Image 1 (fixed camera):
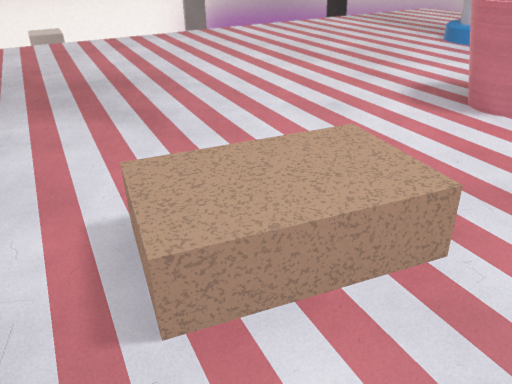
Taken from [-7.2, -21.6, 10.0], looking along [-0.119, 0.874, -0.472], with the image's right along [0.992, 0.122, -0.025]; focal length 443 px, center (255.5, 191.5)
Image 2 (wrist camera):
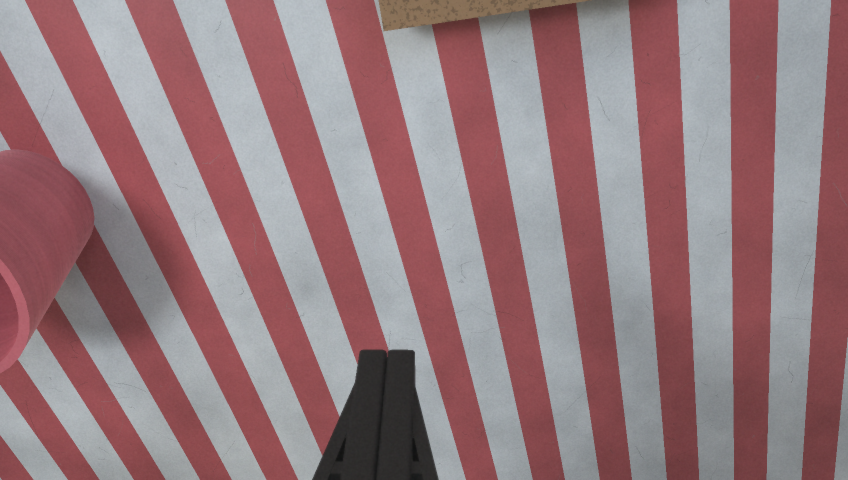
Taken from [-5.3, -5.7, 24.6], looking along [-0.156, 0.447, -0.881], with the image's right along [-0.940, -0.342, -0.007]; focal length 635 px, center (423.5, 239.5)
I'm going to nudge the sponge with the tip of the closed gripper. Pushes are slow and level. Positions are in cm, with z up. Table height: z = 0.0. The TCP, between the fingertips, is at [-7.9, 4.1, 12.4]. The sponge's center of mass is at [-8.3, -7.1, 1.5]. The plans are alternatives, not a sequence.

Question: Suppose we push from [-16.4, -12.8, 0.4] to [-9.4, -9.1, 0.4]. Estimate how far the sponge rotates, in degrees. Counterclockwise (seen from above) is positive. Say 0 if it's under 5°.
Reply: 8

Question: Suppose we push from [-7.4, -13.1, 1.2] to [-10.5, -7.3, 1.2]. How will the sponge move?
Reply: It slides, and turns clockwise by about 30° (seen from above).
